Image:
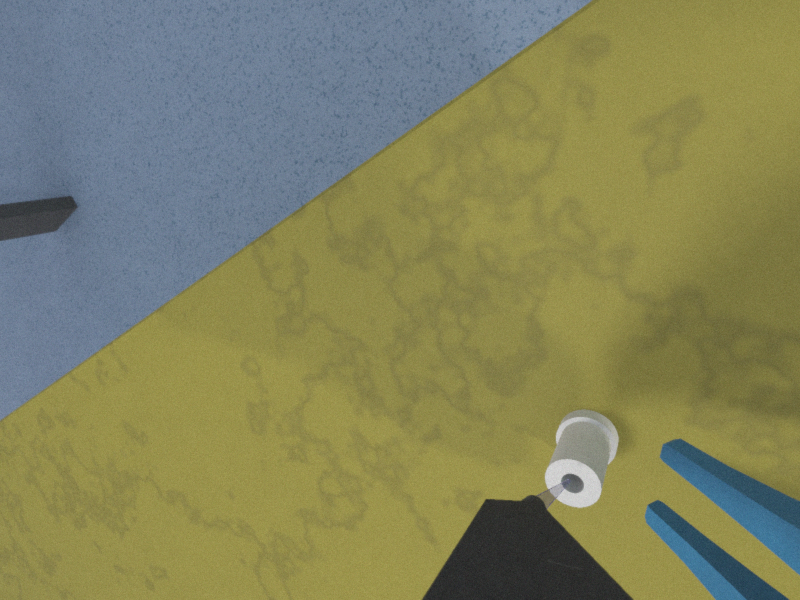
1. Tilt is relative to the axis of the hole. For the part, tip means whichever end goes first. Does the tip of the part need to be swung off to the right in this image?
No.
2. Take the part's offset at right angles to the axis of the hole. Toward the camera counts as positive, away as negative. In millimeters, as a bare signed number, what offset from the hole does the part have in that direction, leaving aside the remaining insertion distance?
8.2
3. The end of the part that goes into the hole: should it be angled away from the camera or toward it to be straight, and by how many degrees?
Toward the camera, 12°
